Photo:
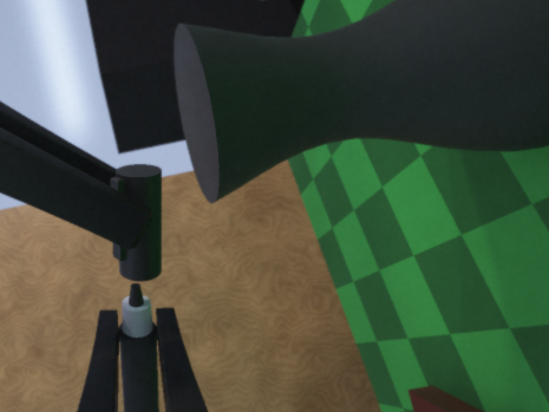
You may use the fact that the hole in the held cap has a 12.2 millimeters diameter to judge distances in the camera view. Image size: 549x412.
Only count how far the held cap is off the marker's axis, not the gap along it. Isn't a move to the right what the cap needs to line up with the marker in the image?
No
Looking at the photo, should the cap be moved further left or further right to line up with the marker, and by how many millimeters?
Further left, 2.0 mm
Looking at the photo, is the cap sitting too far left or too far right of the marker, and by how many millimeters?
Too far right, 2.0 mm
